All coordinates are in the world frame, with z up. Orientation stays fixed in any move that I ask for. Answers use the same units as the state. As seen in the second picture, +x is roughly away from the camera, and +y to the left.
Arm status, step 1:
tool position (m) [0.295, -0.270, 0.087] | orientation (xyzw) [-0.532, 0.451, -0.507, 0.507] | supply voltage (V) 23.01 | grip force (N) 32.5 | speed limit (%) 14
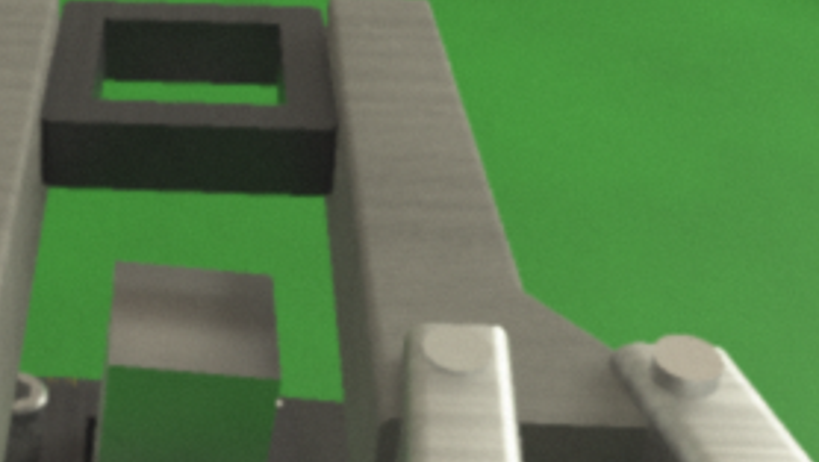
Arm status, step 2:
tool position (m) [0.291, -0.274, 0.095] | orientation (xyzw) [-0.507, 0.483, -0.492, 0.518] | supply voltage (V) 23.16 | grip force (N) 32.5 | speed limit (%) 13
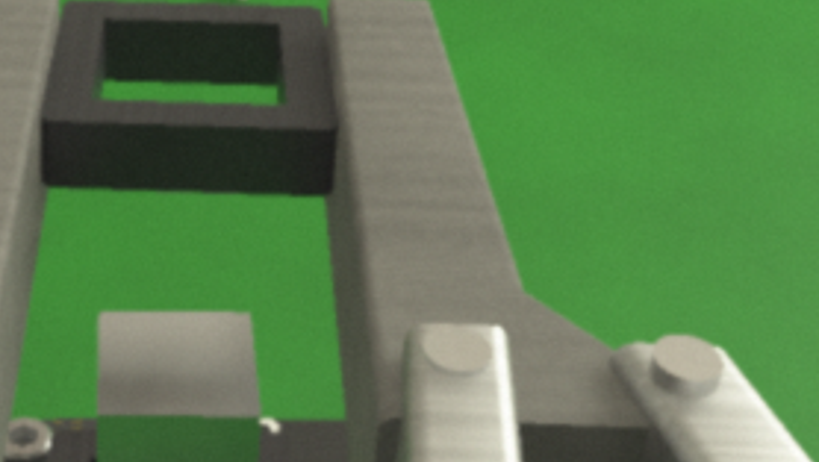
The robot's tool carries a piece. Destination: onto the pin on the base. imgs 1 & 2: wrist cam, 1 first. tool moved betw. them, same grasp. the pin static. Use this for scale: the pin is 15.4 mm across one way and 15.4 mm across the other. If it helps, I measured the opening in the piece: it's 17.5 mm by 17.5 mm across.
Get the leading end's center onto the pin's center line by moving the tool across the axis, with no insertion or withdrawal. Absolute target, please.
[0.281, -0.274, 0.095]
